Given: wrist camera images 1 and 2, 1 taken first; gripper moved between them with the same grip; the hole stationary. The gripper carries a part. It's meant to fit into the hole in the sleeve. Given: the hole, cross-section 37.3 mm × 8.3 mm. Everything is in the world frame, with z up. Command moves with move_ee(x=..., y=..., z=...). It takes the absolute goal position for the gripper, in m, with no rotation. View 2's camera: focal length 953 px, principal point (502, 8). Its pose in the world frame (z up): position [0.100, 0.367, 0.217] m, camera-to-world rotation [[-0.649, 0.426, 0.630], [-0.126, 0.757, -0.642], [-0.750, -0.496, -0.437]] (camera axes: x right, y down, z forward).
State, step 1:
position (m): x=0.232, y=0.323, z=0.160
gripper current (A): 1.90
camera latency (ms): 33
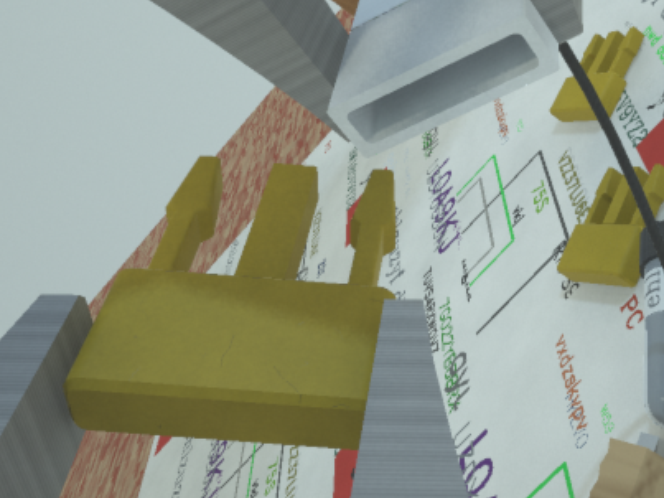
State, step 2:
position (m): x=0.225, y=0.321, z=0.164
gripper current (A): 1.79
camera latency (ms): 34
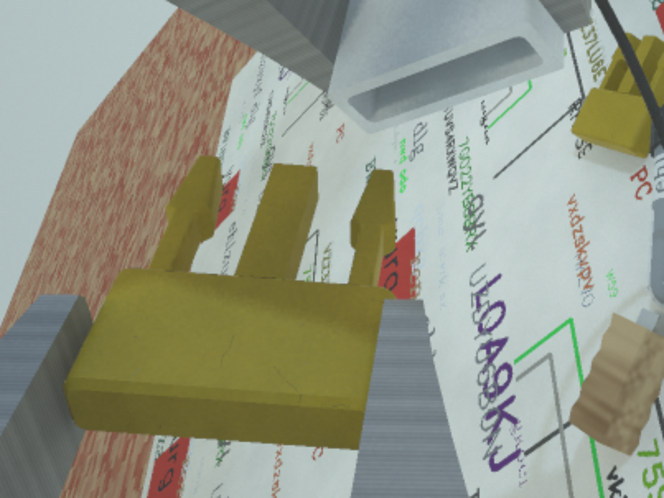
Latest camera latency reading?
34 ms
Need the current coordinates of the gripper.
x=0.225, y=0.321, z=0.164
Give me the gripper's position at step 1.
x=0.232, y=0.323, z=0.160
